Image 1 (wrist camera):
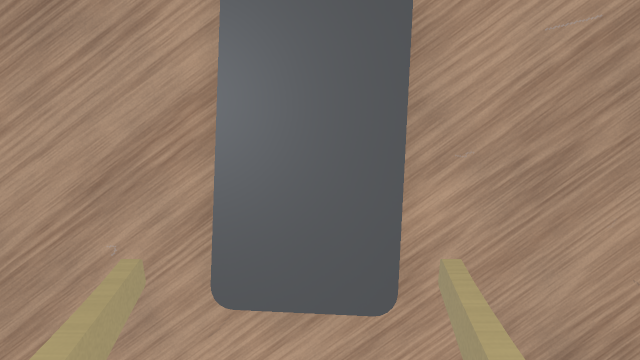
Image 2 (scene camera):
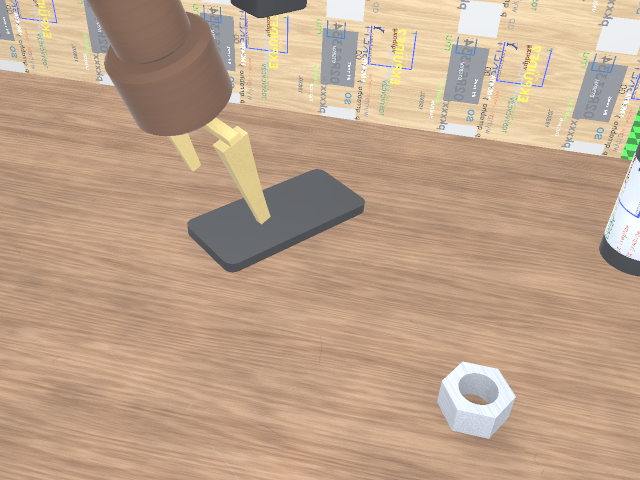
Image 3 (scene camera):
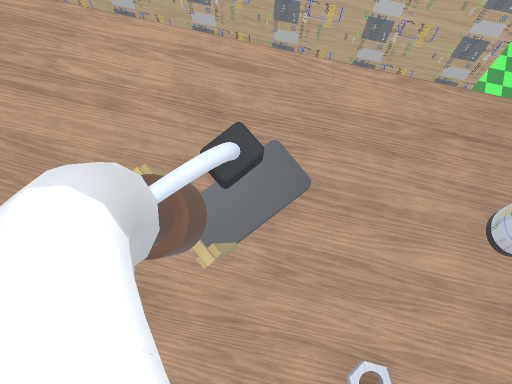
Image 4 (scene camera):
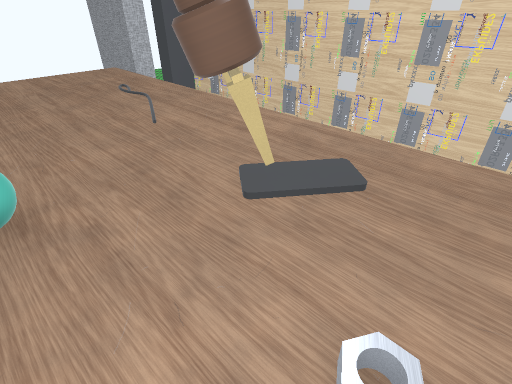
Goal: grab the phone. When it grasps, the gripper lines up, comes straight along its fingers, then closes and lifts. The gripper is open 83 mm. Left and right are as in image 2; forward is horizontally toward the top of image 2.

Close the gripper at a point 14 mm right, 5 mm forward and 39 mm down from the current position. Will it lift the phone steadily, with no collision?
Yes.
